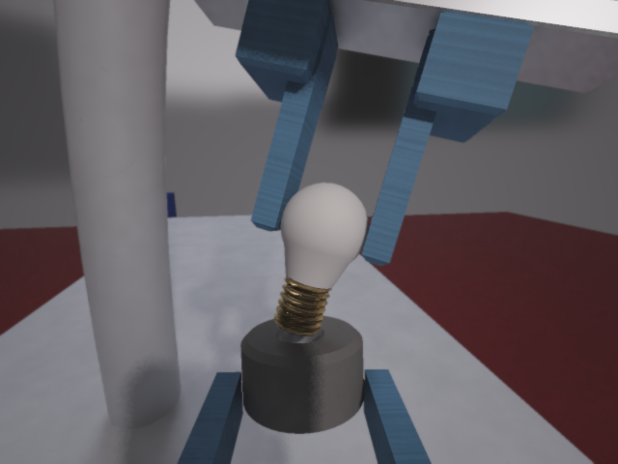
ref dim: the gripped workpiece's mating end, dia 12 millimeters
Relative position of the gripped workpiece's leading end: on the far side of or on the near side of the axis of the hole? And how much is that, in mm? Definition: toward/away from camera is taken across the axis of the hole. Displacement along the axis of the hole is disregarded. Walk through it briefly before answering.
Leading end at [296, 325], hole at [300, 333]
Gap along the axis ≈ 3.7 mm
Pushed straight in, it lands at [296, 339]
Its miss has a component of 6.6 px to the near side
Scale that way ≈ 1.54 px/mm
Offset = 6.6 / 1.54 = 4.3 mm
Answer: near side, 4.3 mm
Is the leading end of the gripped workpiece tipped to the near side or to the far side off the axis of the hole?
far side
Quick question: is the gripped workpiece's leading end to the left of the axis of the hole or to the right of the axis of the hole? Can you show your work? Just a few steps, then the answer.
Leading end at [296, 325], hole at [300, 333]
Gap along the axis ≈ 3.7 mm
Pushed straight in, it lands at [296, 339]
Its miss has a component of 4.3 px left
Scale that way ≈ 3.94 px/mm
Offset = 4.3 / 3.94 = 1.1 mm
Answer: left
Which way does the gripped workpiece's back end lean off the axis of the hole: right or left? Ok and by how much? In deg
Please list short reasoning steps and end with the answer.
Leading end at [296, 325]
30 mm back along its center line: [329, 207]
If it were straight, that would be at [291, 203]
The difference has a component of 37.6 px right
At about 4.17 px/mm, that's 37.6 / 4.17 = 9.0 mm
Its back end leans asin(9.0 / 30) = 17° that way, so its leading end points left
Answer: right, 17°
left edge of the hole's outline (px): [276, 334]
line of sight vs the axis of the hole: 69°
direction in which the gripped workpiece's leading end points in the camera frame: [-0.27, 0.96, 0.09]
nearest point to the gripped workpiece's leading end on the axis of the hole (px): [300, 319]
